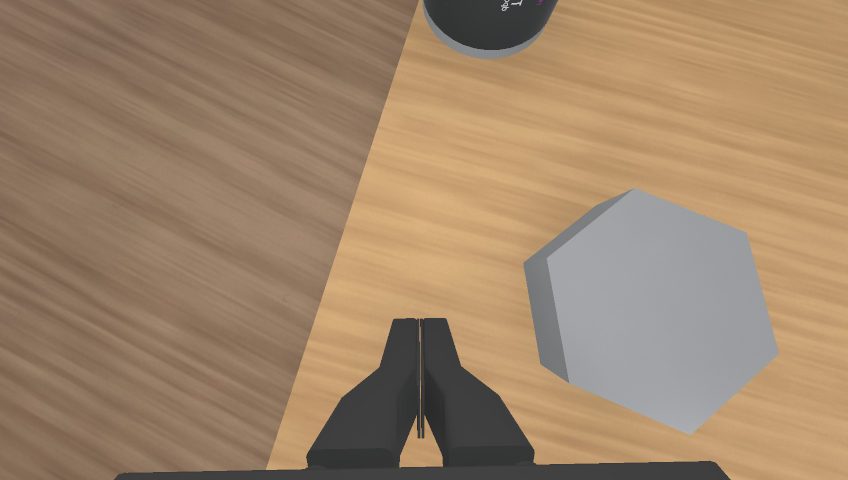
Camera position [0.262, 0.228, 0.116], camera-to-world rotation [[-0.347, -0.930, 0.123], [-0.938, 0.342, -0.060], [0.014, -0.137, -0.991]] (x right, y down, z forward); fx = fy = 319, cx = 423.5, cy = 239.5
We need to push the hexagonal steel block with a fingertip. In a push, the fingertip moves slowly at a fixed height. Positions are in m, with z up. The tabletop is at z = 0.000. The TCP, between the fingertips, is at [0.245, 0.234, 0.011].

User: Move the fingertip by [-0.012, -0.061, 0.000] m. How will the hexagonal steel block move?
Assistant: It slides along with almost no turn.
